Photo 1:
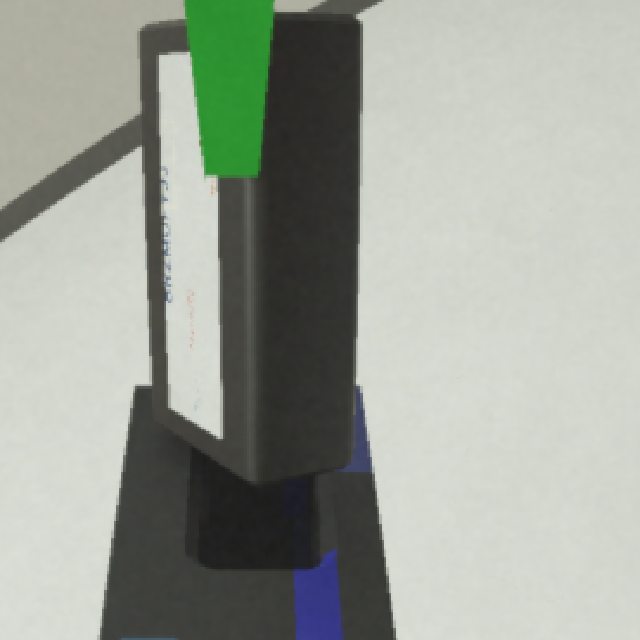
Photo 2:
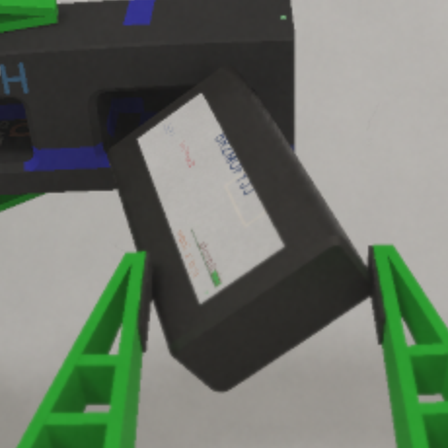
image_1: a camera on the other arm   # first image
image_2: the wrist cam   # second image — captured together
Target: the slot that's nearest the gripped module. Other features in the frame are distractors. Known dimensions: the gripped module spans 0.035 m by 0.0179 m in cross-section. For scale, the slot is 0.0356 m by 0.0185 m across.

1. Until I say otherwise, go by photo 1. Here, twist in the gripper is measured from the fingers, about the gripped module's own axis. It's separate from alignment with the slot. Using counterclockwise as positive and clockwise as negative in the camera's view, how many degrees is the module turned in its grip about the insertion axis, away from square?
+30°
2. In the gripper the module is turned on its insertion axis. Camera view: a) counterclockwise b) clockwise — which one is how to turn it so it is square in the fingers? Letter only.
b
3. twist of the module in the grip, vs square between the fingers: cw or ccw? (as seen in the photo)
ccw
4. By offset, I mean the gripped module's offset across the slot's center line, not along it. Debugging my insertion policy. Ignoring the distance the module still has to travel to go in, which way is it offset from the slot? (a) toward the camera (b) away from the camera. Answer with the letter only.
b
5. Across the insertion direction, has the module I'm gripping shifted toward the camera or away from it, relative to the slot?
It has shifted away from the camera.
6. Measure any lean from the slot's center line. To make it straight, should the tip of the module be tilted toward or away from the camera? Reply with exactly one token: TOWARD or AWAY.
AWAY
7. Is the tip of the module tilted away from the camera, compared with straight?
No
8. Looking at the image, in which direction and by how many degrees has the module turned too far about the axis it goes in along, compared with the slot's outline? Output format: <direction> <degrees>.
counterclockwise 30
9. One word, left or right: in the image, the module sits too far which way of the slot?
left
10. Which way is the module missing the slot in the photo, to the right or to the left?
It's missing it to the left.
